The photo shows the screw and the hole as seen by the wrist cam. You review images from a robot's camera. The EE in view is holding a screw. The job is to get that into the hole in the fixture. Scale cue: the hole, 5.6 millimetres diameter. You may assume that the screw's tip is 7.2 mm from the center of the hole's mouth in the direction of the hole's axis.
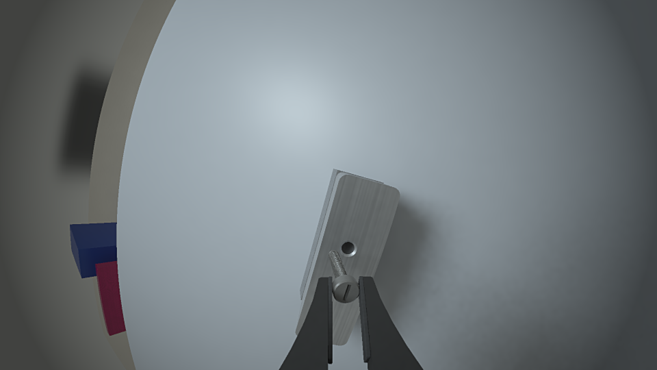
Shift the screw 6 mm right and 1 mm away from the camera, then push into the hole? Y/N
No. Swing the screw's rear end 6° left, pivoting on its tip. Then make that move, and push it straight in.
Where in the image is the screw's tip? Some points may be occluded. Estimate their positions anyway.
(333, 254)
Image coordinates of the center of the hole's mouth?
(348, 248)
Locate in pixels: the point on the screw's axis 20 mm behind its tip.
(341, 276)
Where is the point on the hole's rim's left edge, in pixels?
(341, 249)
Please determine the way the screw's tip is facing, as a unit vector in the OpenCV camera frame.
[-0.09, -0.07, 0.99]
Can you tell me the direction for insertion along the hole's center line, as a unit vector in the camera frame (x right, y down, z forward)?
[0.01, -0.07, 1.00]
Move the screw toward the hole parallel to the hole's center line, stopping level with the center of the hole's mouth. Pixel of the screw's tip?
(333, 248)
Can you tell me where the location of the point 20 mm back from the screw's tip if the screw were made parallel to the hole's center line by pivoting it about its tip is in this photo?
(334, 277)
